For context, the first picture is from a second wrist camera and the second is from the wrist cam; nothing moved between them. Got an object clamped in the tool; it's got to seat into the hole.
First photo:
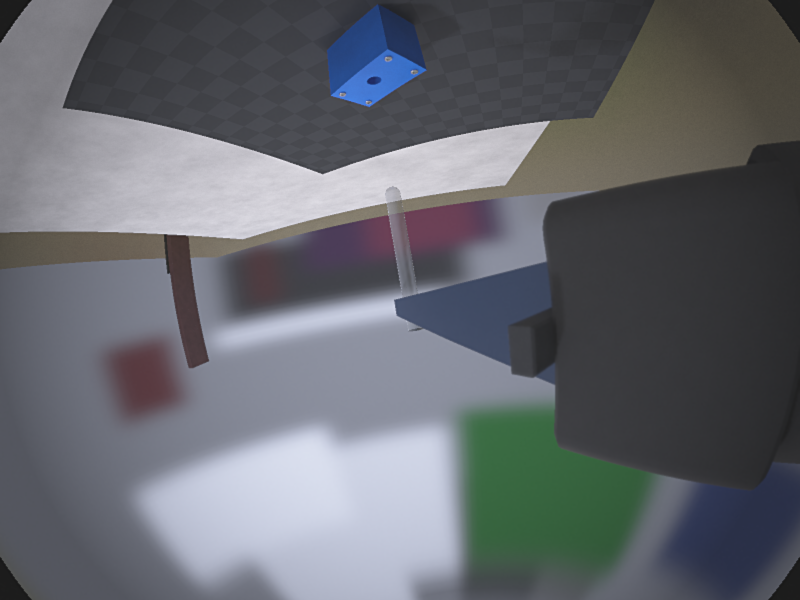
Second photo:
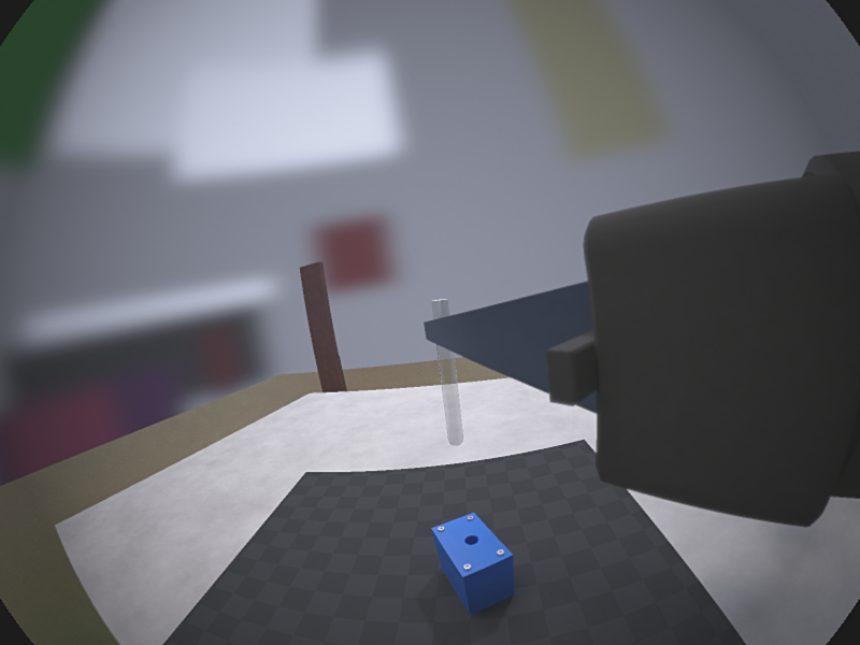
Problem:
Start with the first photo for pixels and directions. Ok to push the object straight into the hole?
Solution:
No. Swing the object's tail end 3° to the far side, pivoting on its tip. Then slide it straight in.
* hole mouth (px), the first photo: (374, 80)
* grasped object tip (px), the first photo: (391, 187)
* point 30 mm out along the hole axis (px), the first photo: (380, 118)
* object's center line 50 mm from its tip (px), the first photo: (406, 274)
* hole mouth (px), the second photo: (471, 540)
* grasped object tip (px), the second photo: (456, 444)
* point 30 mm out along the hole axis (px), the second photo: (466, 507)
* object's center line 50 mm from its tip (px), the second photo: (446, 358)
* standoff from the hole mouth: 75 mm
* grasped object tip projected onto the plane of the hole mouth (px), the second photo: (471, 540)
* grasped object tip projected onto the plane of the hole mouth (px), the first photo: (374, 80)
